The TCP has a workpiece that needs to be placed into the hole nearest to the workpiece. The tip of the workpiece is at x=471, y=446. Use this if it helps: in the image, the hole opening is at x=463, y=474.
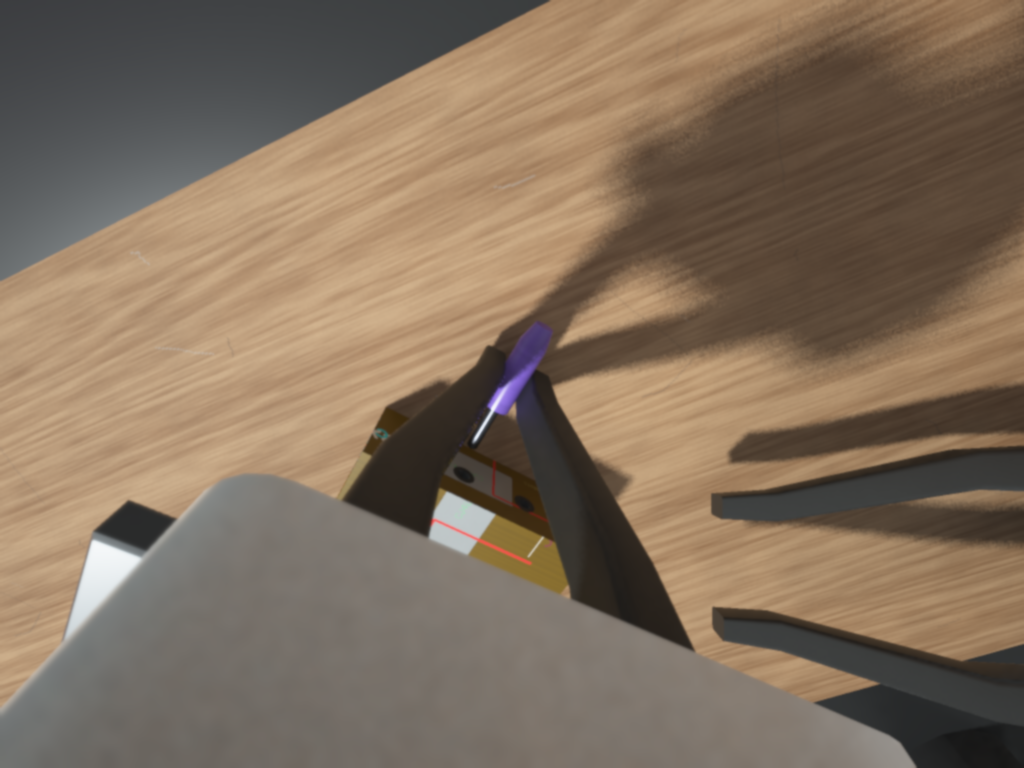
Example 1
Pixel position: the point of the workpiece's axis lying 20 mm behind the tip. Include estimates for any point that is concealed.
x=499, y=400
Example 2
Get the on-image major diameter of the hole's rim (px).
14 px
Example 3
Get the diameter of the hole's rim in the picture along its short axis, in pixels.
7 px
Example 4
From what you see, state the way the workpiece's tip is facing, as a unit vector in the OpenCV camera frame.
[-0.49, 0.80, 0.35]
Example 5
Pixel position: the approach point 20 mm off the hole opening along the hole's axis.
x=493, y=429
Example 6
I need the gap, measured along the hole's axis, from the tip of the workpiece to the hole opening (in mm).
7.2 mm
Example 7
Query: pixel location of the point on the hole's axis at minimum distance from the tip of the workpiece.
x=474, y=458
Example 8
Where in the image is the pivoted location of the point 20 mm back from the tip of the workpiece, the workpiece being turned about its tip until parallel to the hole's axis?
x=500, y=400
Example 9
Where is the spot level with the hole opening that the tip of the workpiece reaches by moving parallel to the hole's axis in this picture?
x=461, y=462
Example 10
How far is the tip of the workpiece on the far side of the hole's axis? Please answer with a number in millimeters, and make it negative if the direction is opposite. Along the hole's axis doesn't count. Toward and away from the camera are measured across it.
6.2
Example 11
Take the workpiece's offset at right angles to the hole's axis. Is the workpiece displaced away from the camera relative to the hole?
Yes
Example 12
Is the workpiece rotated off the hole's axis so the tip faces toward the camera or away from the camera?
Away
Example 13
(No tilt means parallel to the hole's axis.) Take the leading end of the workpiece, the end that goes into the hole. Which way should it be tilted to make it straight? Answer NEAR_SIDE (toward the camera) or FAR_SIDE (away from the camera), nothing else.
NEAR_SIDE
